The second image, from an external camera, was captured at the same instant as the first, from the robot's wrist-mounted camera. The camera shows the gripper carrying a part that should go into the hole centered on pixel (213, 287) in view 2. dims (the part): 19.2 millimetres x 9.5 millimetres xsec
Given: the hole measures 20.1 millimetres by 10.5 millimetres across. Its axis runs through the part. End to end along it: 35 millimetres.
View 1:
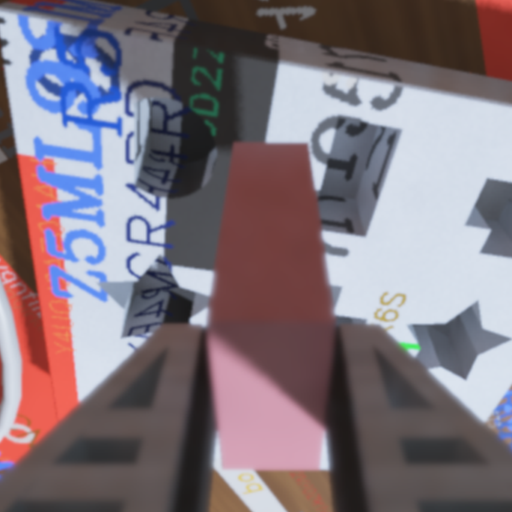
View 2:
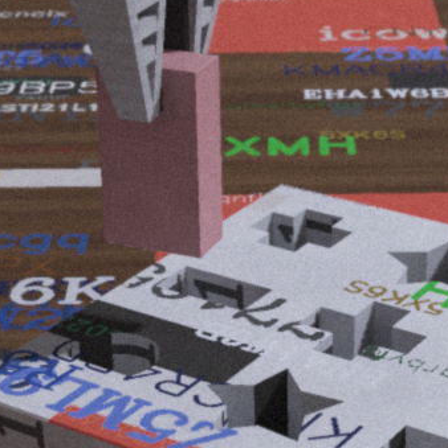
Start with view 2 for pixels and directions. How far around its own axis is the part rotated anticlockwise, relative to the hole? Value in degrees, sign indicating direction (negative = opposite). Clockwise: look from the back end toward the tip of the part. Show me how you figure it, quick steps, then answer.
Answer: Across its tip, its midline runs from (116, 232) to (211, 248)
Matched to the hole, that would run from (121, 228) to (207, 251)
So it's rolled about 10° anticlockwise
So: 10
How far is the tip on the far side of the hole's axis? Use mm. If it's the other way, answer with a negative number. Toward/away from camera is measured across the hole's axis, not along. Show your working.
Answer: View 2: tip at (163, 240), hole at (213, 287)
View 1: tip at (271, 209), hole at (353, 182)
Let g be the gap along the axis, d the offset away from view 2's camera, and s the offset to the right in view 2
s ≈ -9.0 mm
In view 2 it looks 8.9 mm out along the axis: 0.9 g + 0.45 d + 0.01 s = 8.9
In view 1 it looks -11.8 mm across the axis (right is positive): 1.0 d + 0.1 s = -11.8
Solving: g = 15.4 mm, d = -10.9 mm
So: -10.9
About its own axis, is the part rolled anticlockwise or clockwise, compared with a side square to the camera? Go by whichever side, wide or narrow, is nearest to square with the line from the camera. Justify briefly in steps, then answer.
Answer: Across its tip, its midline runs from (116, 232) to (211, 248)
Square to the camera, that would run from (110, 242) to (216, 238)
So it's rolled about 27° clockwise
So: clockwise
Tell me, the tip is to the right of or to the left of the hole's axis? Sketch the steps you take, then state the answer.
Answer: Tip at (163, 240), hole at (213, 287)
Gap along the axis ≈ 15.5 mm
Pushed straight in, it lands at (166, 315)
Its miss has a component of 47.9 px to the left
Scale that way ≈ 5.32 px/mm
Offset = 47.9 / 5.32 = 9.0 mm
So: left
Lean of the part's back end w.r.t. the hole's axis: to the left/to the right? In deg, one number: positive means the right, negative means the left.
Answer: 0
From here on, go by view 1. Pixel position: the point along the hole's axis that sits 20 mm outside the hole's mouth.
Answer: (372, 246)
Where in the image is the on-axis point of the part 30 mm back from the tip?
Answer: (271, 365)
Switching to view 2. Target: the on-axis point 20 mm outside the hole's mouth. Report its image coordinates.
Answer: (211, 191)
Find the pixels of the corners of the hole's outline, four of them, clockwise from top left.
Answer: (155, 285), (186, 265), (272, 289), (242, 311)
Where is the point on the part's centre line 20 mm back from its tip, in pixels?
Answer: (159, 137)
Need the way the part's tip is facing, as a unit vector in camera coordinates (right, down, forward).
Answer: [0.01, 0.90, 0.43]
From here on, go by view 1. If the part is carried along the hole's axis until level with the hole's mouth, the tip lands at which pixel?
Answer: (271, 163)
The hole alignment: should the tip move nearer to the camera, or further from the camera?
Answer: further
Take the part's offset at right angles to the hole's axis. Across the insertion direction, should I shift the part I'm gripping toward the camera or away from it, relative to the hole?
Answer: I should shift it away from the camera.
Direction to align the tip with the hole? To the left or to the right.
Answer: right
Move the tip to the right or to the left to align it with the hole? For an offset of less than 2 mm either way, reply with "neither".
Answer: right
